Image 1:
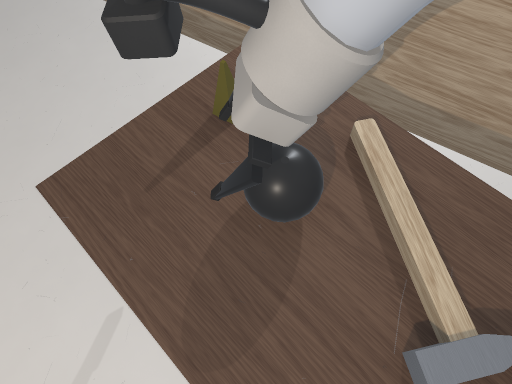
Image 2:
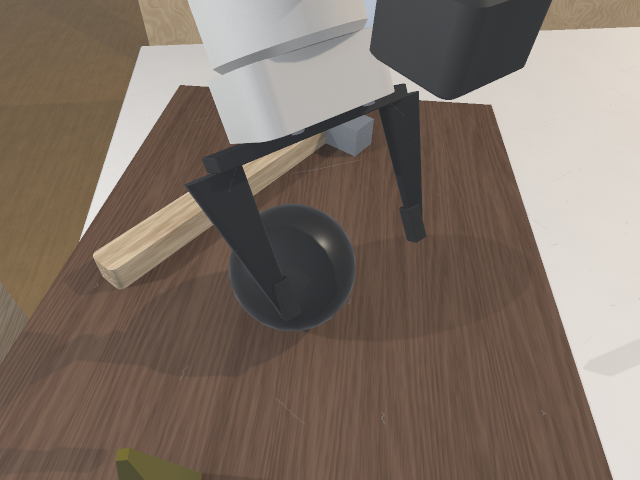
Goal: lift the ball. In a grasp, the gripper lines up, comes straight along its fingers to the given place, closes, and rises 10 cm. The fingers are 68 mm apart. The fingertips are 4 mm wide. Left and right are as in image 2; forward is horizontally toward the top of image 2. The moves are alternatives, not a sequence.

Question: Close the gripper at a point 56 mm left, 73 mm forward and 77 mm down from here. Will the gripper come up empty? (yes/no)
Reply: yes

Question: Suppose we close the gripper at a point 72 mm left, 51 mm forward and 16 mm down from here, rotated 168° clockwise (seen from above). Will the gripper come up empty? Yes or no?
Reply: Yes
